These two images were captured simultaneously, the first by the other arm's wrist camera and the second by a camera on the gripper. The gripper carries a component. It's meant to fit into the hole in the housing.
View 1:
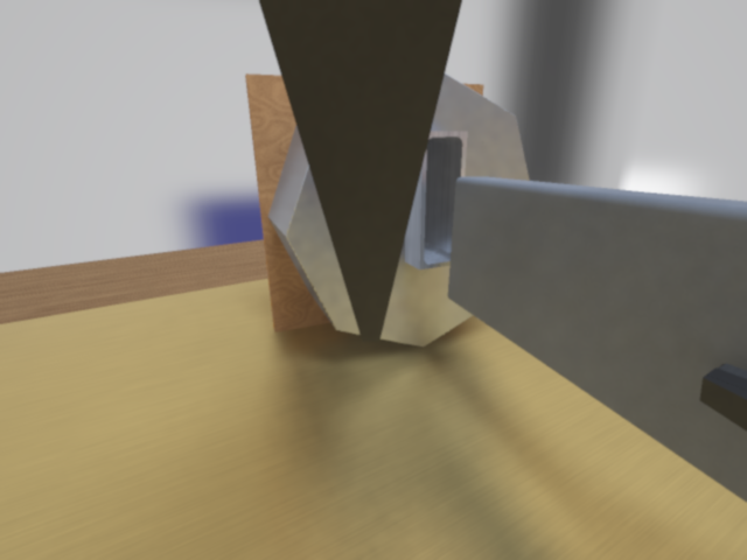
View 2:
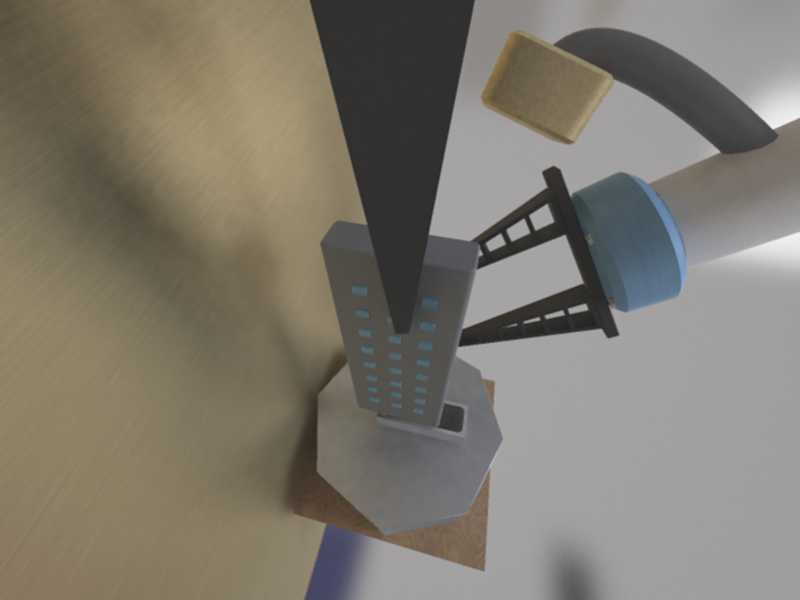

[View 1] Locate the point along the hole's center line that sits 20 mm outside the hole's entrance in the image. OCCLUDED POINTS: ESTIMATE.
(473, 209)
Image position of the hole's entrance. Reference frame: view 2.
(422, 410)
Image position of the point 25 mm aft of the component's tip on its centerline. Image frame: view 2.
(399, 386)
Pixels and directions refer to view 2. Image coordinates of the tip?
(399, 406)
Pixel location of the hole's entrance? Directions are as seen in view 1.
(442, 203)
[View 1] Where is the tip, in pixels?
(466, 240)
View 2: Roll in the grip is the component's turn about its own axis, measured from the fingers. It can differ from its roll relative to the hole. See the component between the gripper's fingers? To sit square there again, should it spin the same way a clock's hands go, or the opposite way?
It should spin the opposite way to a clock's hands, by 16°.
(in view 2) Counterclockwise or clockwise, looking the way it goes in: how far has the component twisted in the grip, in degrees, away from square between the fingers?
clockwise, 16 degrees
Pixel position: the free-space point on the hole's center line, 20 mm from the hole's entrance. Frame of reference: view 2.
(424, 398)
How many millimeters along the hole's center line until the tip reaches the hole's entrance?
11 mm
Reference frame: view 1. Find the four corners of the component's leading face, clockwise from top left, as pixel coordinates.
(456, 178), (486, 178), (475, 294), (448, 298)
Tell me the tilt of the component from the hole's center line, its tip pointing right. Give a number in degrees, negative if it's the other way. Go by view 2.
0
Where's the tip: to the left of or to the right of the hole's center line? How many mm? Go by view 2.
14 mm left
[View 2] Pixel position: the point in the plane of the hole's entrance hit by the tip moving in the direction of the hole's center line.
(399, 412)
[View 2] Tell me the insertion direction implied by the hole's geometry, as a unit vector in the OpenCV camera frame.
[0.01, 0.63, 0.78]
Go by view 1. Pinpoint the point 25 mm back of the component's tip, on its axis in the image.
(508, 256)
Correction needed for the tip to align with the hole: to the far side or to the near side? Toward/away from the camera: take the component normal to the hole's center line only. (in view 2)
far side
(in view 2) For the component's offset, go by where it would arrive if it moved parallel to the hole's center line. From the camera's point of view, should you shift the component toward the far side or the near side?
The far side
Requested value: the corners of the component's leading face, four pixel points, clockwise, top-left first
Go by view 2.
(365, 386), (441, 405), (437, 427), (358, 406)
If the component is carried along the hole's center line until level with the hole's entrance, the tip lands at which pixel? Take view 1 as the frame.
(450, 234)
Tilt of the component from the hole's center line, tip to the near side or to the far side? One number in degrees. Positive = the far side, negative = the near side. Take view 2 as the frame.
-3
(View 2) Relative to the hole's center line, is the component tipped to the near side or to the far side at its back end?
far side
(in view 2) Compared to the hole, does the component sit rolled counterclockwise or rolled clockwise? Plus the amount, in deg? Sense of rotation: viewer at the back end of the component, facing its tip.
1° clockwise
